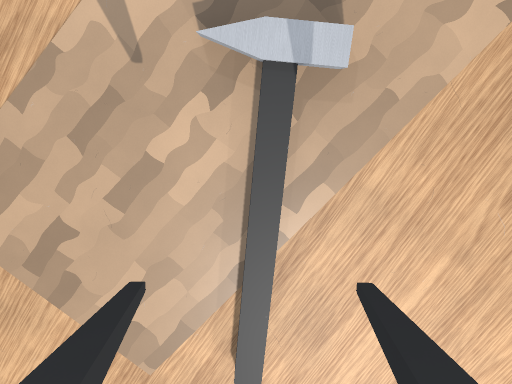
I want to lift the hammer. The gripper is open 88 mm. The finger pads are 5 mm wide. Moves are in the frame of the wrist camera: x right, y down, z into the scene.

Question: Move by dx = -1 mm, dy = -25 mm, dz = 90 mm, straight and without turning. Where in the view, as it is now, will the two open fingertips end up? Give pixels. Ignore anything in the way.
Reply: (184, 213) and (319, 214)

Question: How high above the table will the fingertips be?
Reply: 25 mm

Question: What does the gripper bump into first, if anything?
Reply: Nothing

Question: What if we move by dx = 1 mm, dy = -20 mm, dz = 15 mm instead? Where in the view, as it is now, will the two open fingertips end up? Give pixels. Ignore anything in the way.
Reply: (157, 232) and (350, 234)

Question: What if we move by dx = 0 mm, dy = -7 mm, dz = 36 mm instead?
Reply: (165, 254) and (338, 255)
